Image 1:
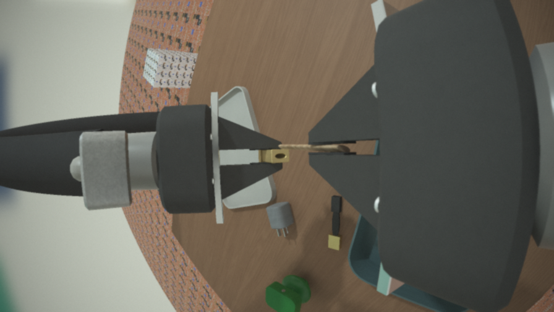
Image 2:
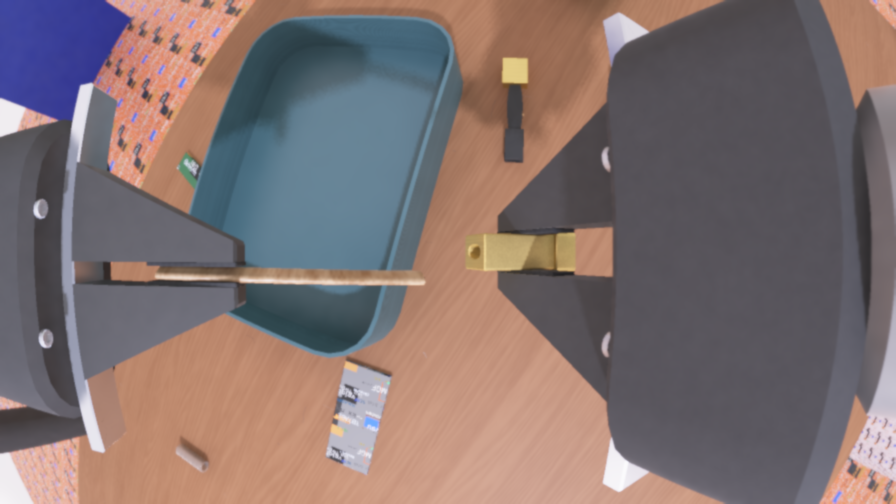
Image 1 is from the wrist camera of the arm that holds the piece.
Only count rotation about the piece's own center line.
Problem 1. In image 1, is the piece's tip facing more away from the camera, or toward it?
away
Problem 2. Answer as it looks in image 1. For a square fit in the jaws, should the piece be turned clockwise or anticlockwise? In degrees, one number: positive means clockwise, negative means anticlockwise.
-14
